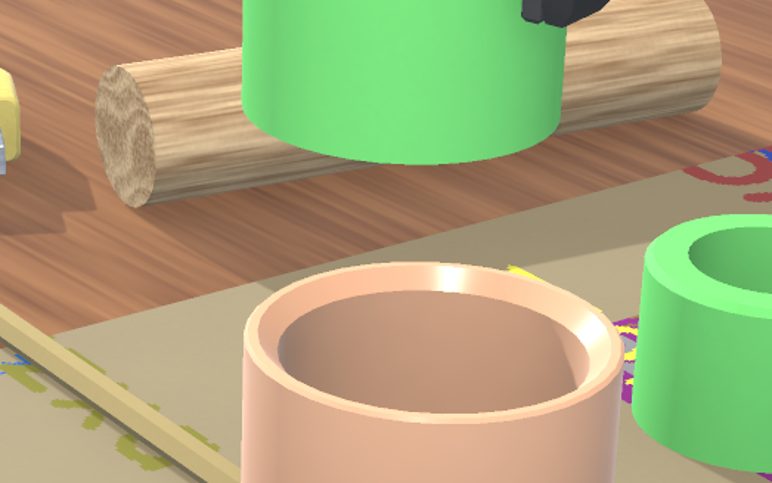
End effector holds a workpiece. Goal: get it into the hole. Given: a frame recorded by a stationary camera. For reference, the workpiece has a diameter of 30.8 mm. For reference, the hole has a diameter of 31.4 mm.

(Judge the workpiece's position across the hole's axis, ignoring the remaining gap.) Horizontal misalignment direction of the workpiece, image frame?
left
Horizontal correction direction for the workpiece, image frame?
right
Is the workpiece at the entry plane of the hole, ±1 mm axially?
No
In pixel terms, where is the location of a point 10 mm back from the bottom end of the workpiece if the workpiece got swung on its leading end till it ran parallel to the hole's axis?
[405, 6]
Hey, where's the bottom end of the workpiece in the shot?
[401, 106]
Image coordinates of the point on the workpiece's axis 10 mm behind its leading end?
[405, 6]
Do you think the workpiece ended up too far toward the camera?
No
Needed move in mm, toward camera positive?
1.6 mm
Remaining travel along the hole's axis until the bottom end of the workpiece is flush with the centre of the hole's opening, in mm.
23.3 mm
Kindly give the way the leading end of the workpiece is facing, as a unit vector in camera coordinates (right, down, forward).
[-0.05, 0.89, 0.45]
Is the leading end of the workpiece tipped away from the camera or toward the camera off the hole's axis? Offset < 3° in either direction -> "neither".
neither
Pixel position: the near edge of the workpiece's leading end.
[397, 163]
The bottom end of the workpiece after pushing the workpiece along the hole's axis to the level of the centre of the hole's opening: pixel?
[391, 326]
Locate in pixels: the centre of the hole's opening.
[434, 335]
